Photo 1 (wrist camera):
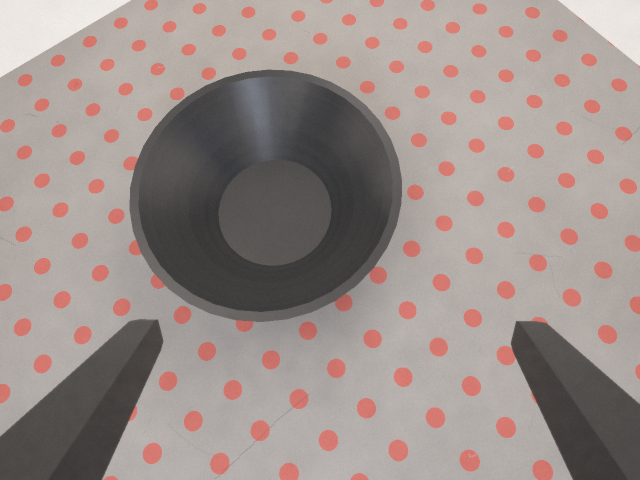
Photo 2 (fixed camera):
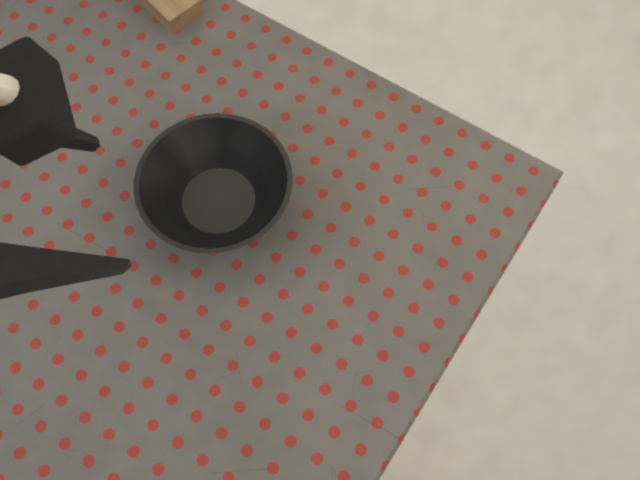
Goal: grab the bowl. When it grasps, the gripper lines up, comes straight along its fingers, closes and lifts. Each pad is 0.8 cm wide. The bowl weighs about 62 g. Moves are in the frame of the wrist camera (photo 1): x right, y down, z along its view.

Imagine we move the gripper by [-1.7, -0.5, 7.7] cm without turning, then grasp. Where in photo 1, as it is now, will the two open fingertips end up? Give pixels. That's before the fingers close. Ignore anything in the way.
[189, 277] and [381, 277]

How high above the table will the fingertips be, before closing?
1.5 cm

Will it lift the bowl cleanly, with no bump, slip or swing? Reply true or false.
false

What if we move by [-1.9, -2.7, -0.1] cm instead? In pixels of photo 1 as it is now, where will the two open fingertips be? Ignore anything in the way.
[75, 209] and [427, 207]

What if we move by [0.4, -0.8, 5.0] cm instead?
[226, 274] and [456, 274]
